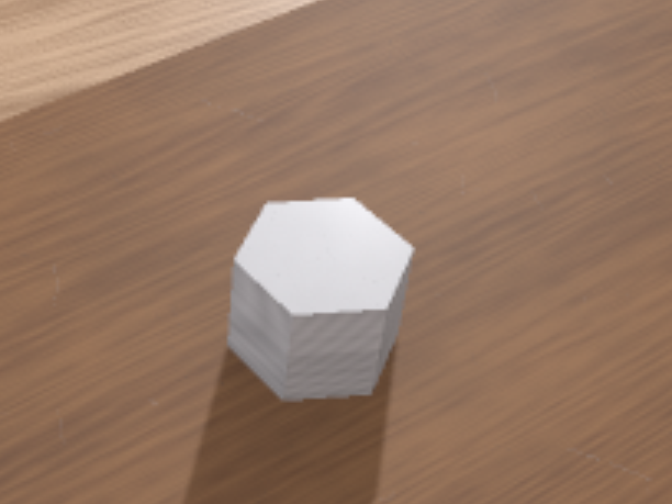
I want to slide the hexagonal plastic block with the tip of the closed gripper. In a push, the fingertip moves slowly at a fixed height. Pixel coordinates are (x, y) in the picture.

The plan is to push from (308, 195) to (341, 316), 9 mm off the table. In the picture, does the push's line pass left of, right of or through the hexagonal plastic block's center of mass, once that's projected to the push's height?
Right of it

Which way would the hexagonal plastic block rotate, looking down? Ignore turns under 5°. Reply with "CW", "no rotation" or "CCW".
CW
